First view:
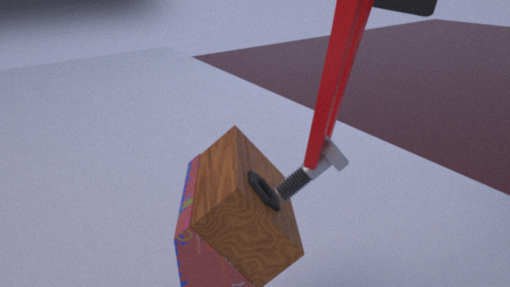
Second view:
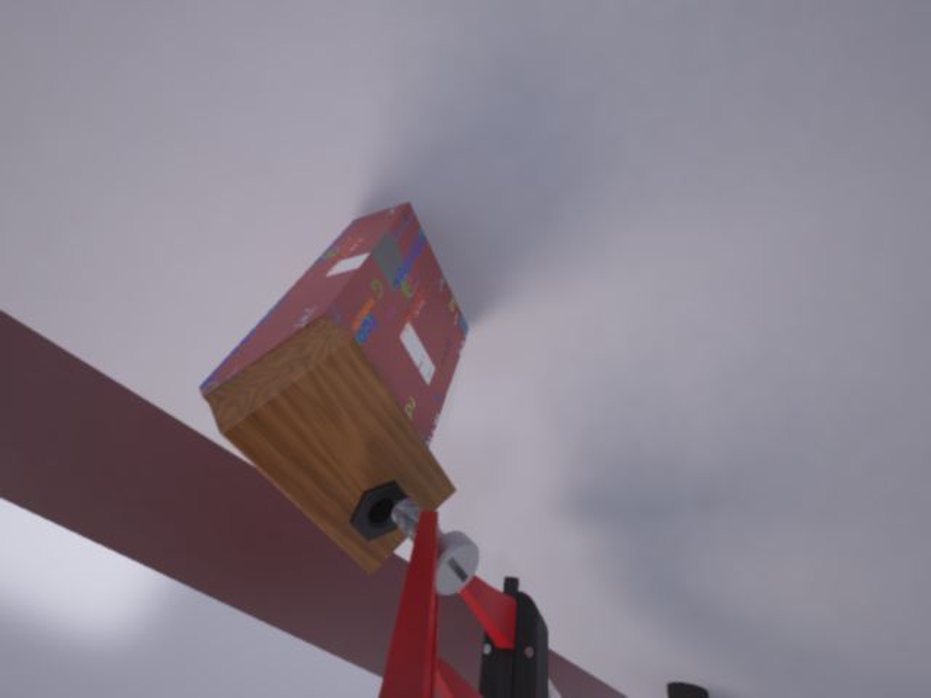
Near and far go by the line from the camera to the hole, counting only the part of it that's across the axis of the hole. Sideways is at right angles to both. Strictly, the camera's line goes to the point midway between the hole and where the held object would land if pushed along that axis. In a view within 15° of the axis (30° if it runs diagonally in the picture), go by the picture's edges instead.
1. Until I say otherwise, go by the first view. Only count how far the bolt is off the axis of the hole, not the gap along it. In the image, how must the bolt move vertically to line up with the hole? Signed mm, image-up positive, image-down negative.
+5.3 mm
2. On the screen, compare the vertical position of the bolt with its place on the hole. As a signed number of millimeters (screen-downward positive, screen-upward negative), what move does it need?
-5.3 mm
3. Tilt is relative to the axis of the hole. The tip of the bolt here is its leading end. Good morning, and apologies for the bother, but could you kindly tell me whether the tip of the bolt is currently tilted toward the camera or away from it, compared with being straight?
Toward
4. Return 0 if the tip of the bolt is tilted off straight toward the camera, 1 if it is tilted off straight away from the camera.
0
